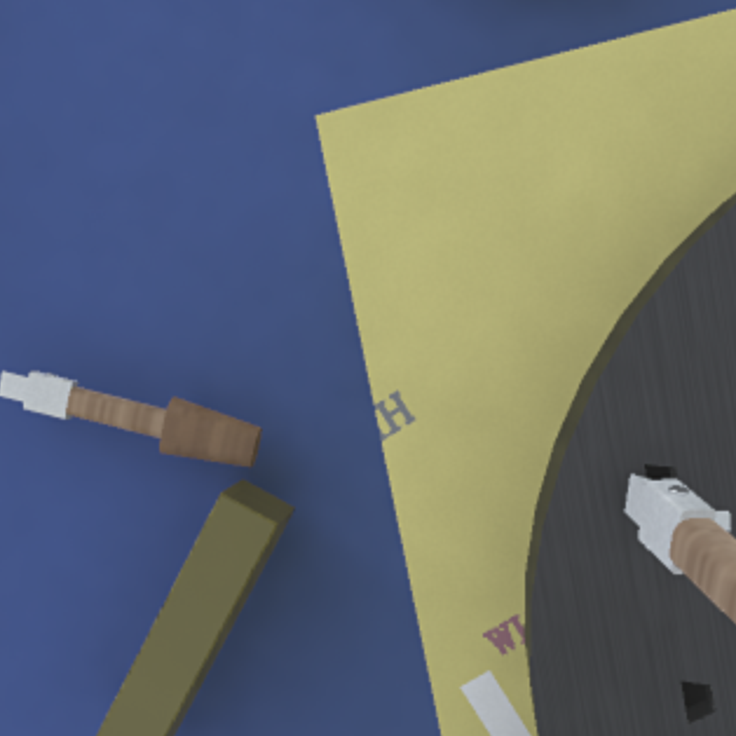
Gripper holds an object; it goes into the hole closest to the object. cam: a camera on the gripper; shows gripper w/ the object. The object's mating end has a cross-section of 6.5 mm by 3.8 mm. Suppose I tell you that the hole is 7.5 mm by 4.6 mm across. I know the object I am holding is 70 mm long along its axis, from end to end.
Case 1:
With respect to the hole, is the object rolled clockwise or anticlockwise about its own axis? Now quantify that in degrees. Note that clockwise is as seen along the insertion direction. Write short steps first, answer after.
Across its tip, its midline runs from [635, 510] to [641, 473]
Matched to the hole, that would run from [640, 509] to [637, 473]
So it's rolled about 13° clockwise
=> 13° clockwise
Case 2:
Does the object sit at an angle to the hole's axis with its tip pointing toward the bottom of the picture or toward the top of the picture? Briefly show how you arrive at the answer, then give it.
Tip at [638, 492]
30 mm back along its center line: [728, 573]
If it were straight, that would be at [667, 519]
The difference has a component of 56.0 px toward the bottom of the picture
At about 7.28 px/mm, that's 56.0 / 7.28 = 7.7 mm
Its rear end leans asin(7.7 / 30) = 15° that way, so its tip points toward the top of the picture
=> Up
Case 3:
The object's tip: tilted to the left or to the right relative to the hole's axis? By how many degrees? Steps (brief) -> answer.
Tip at [638, 492]
30 mm back along its center line: [728, 573]
If it were straight, that would be at [667, 519]
The difference has a component of 67.7 px to the right
At about 7.6 px/mm, that's 67.7 / 7.6 = 8.9 mm
Its rear end leans asin(8.9 / 30) = 17° that way, so its tip points to the left
=> 17° left
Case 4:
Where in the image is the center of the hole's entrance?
[663, 484]
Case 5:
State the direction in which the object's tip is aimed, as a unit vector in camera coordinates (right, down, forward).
[-0.17, -0.44, 0.88]
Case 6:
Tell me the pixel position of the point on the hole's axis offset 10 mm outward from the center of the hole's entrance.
[672, 492]
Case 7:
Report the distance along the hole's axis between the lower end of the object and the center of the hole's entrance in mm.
Hard to tell from nearly end-on: about 0 to 5 mm. A look from the side would help.
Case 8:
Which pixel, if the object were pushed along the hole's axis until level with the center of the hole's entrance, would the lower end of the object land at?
[637, 491]
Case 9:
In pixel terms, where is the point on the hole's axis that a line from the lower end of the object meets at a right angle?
[664, 485]
